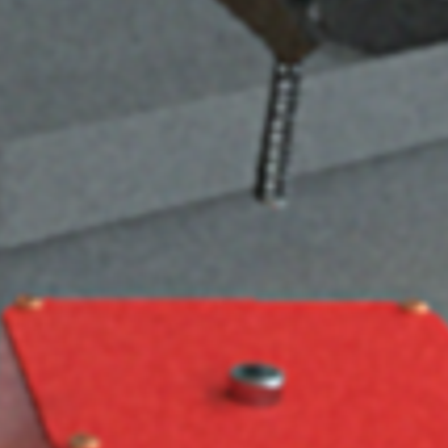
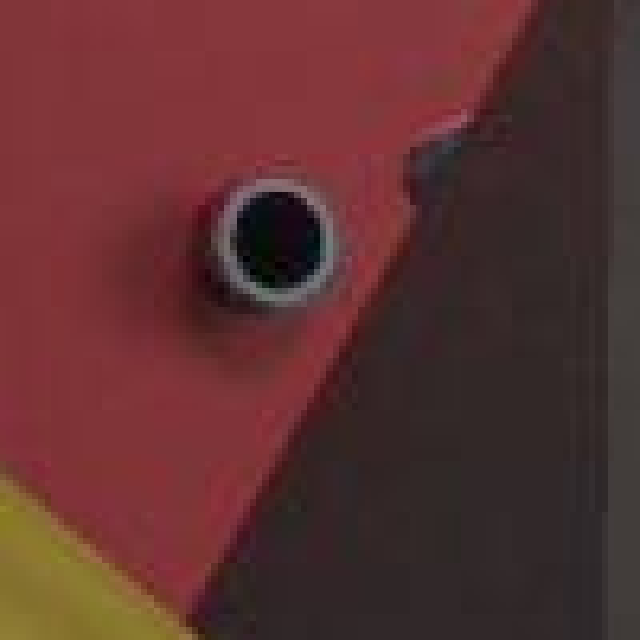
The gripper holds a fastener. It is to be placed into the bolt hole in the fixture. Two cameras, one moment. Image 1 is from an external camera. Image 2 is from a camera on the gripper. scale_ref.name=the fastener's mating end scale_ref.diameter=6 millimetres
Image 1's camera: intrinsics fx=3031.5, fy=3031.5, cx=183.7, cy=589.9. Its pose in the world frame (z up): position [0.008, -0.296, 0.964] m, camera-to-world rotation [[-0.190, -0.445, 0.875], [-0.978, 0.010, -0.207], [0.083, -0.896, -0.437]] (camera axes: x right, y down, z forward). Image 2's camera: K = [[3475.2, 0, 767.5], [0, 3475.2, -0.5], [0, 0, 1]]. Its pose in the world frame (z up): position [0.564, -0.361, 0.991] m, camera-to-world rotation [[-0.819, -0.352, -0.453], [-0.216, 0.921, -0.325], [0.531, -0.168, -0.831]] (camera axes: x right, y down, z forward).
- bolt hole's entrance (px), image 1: [256, 371]
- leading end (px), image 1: [268, 200]
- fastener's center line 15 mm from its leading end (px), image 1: [282, 115]
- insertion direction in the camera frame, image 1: [-0.08, 0.90, 0.44]
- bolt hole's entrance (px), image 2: [278, 240]
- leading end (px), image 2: [440, 179]
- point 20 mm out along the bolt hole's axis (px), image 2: [407, 206]
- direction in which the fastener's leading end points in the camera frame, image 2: [-0.56, 0.21, 0.80]
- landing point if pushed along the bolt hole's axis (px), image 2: [243, 233]
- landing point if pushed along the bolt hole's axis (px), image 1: [251, 365]
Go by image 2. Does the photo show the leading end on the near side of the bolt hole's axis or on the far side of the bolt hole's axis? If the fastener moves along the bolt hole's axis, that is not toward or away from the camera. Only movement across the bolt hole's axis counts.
near side
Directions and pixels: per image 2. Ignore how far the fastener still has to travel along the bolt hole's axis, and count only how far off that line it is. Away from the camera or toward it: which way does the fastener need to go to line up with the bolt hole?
away
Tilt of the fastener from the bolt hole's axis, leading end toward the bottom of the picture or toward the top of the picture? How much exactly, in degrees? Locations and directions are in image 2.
Unclear from this view: somewhere between 4 degrees up and 26 degrees down. A closer look or another angle would help.
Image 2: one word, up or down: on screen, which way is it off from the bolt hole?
up
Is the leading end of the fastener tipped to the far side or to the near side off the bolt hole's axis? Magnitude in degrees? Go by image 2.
Hard to tell from this view: probably between 9 degrees to the near side and 22 degrees to the far side. I'd look again from closer, or from another side.
